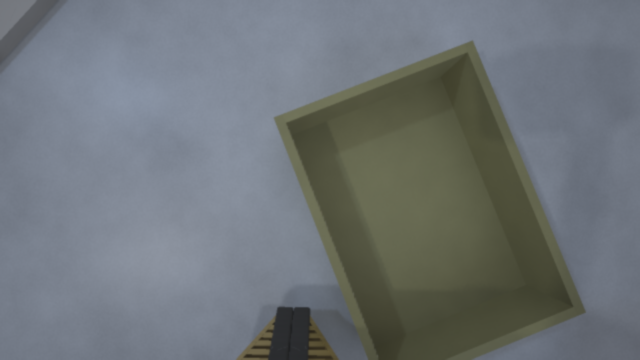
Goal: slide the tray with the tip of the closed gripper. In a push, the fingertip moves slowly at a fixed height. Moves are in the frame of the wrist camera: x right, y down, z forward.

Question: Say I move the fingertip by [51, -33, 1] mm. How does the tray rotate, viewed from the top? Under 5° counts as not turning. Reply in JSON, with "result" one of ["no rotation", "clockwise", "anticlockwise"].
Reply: {"result": "anticlockwise"}
